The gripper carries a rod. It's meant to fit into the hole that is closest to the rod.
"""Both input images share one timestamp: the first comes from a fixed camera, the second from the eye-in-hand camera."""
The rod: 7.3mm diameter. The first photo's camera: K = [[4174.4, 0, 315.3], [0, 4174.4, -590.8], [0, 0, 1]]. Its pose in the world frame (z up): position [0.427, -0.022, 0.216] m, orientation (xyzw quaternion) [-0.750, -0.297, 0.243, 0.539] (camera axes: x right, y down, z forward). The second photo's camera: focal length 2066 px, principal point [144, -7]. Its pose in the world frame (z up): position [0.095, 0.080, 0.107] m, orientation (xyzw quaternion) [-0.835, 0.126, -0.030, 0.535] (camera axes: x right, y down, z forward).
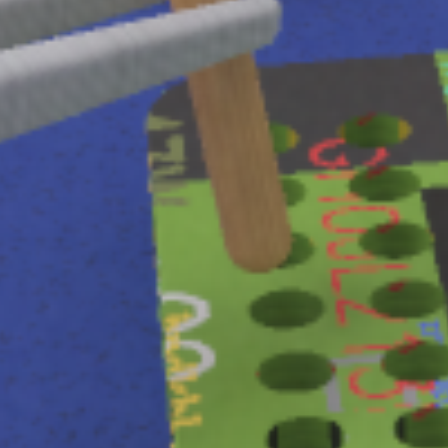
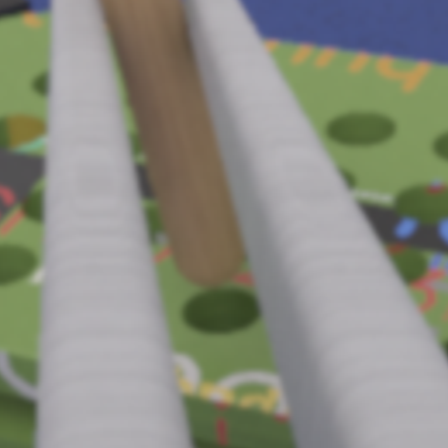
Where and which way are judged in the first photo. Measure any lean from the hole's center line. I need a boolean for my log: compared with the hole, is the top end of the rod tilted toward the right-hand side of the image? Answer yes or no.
no
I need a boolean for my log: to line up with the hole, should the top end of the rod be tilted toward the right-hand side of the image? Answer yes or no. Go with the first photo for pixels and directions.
yes
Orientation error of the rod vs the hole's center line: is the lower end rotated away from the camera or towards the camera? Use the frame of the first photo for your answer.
Towards
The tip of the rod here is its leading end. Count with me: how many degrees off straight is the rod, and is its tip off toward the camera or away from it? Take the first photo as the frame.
4 degrees, toward the camera.
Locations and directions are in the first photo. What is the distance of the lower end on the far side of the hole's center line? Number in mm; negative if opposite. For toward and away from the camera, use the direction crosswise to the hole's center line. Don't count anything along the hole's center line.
-0.8
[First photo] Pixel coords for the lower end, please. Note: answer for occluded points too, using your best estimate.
[265, 269]
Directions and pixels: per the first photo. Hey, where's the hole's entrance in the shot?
[286, 309]
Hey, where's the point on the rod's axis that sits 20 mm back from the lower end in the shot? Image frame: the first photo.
[227, 98]
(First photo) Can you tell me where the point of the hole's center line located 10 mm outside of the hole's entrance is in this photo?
[282, 225]
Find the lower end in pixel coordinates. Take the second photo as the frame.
[215, 278]
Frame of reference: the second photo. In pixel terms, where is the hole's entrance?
[221, 310]
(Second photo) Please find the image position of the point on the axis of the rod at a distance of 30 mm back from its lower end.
[148, 27]
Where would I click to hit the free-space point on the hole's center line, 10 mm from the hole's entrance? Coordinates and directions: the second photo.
[214, 226]
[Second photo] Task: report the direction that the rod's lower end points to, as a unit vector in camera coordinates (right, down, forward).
[0.22, 0.84, 0.50]
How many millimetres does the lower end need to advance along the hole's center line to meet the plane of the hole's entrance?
5.4 mm
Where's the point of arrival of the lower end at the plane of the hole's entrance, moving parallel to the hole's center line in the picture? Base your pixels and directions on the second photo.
[219, 323]
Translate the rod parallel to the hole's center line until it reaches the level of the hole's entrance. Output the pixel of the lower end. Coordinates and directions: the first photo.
[267, 314]
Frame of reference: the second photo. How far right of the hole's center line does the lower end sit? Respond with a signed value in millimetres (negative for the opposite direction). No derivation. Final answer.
-0.3
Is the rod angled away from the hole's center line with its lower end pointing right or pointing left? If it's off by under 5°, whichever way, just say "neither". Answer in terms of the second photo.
Right
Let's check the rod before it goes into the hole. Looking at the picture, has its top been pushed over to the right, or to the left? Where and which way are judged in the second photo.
Left
